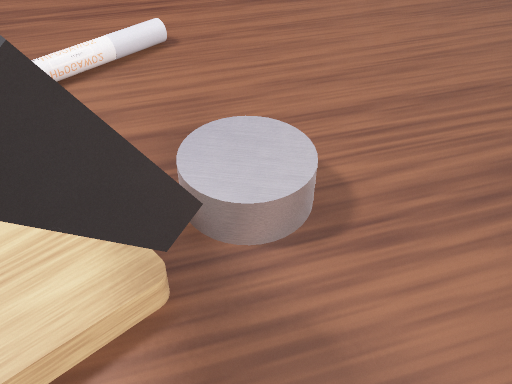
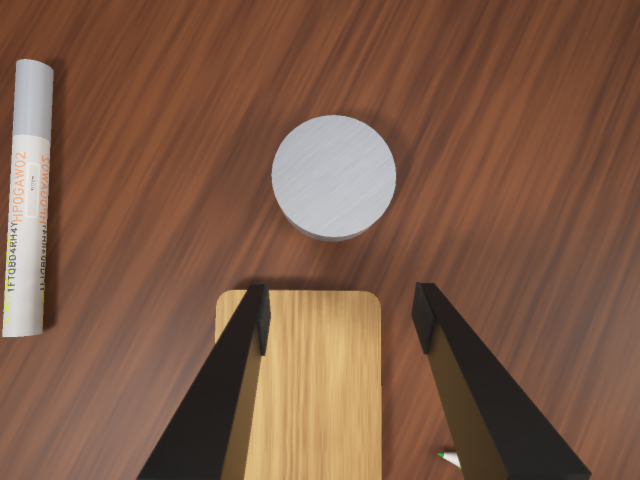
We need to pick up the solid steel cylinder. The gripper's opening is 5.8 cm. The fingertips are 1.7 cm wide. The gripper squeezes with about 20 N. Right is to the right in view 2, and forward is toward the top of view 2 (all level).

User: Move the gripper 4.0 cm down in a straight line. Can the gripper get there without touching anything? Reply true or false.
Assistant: false
